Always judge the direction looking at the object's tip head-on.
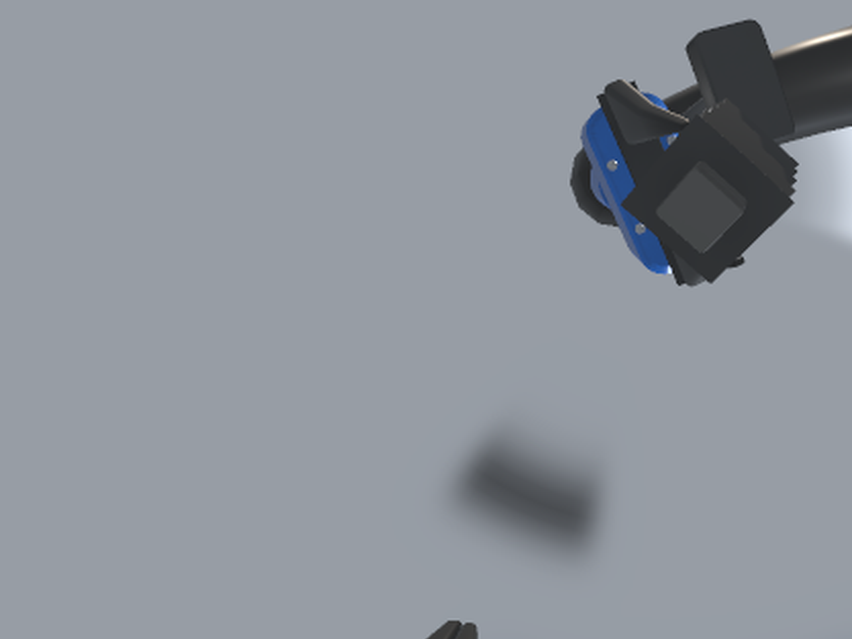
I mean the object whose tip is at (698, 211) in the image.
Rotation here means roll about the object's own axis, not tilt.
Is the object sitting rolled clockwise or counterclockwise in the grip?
Counterclockwise
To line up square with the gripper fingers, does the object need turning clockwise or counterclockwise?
Clockwise
